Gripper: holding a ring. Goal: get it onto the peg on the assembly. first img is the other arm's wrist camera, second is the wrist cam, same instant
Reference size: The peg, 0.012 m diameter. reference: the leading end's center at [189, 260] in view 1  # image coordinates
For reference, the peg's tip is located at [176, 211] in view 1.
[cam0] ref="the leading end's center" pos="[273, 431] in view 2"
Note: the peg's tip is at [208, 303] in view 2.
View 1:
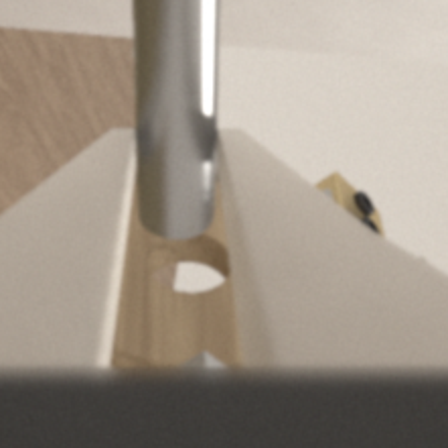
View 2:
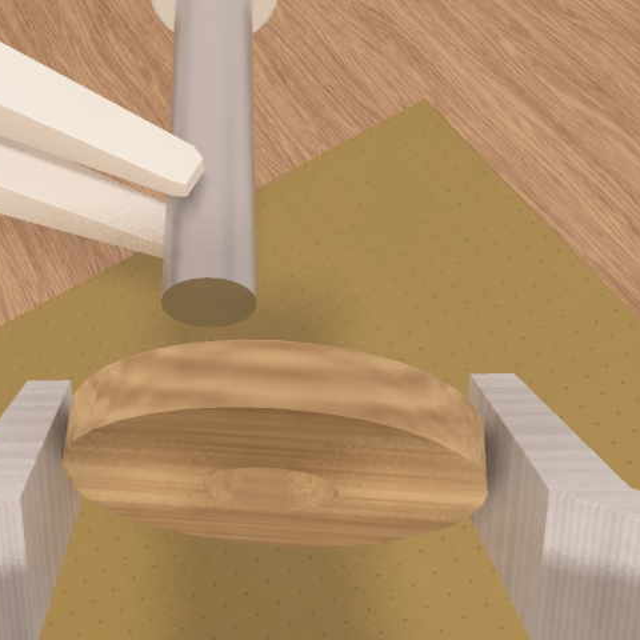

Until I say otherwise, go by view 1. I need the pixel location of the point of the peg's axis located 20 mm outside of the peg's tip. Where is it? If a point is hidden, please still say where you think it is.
[176, 302]
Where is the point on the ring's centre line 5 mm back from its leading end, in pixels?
[187, 283]
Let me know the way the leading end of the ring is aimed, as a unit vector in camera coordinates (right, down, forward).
[0.03, -0.88, -0.47]
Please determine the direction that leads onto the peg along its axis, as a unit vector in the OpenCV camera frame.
[0.00, -0.85, -0.53]
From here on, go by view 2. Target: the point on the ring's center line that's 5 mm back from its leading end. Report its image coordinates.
[271, 474]
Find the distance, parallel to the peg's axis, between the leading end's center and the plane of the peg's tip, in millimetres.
18 mm
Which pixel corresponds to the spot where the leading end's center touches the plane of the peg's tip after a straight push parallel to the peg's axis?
[270, 294]
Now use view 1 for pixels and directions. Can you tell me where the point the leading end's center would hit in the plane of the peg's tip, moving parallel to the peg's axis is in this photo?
[189, 178]
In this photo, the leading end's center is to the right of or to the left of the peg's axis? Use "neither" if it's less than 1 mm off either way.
right
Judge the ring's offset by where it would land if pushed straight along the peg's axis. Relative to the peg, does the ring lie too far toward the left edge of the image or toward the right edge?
It lies too far toward the right edge.
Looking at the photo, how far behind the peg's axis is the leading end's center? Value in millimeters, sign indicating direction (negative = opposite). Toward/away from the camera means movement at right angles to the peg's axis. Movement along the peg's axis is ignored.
8
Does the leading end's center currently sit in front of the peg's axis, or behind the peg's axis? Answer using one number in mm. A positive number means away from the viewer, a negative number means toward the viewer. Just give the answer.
8
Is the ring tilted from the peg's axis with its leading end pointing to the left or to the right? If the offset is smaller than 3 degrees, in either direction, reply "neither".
neither
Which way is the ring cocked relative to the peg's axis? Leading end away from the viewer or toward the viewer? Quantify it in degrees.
away, 4 degrees
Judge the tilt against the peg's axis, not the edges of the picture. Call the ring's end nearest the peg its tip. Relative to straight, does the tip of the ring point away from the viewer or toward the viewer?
away
